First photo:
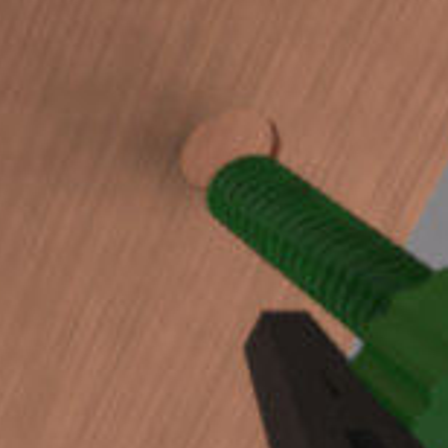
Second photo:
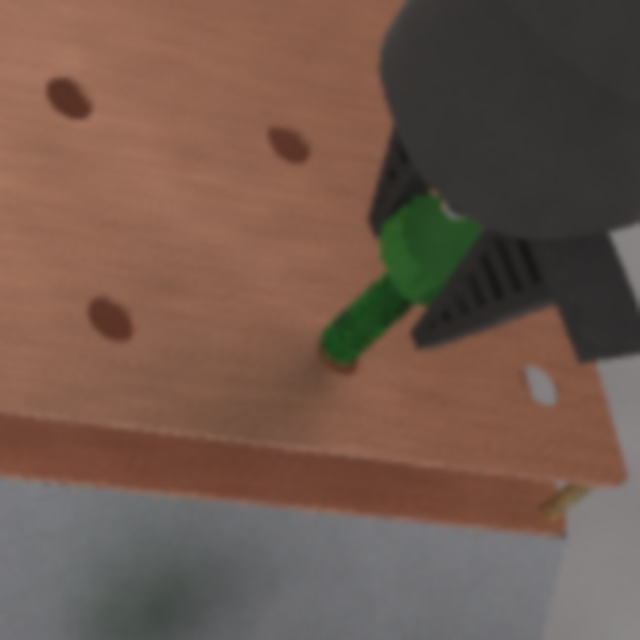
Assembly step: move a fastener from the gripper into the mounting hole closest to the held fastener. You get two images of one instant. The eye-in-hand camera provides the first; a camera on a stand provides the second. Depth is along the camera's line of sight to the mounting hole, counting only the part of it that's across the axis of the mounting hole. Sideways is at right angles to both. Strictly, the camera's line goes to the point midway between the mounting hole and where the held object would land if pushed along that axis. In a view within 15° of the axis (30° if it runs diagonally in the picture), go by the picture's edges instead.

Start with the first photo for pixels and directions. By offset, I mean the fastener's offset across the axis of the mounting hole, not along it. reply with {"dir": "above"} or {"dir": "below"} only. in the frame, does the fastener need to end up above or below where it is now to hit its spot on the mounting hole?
{"dir": "above"}

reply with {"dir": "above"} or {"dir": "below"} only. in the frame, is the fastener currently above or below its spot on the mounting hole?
{"dir": "below"}

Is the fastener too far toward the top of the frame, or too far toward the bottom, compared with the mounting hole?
Too far toward the bottom

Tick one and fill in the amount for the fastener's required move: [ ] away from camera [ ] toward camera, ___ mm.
Toward camera, 2.0 mm

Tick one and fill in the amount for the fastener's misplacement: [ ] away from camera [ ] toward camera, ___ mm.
Away from camera, 2.0 mm

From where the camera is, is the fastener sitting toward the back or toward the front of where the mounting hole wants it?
back
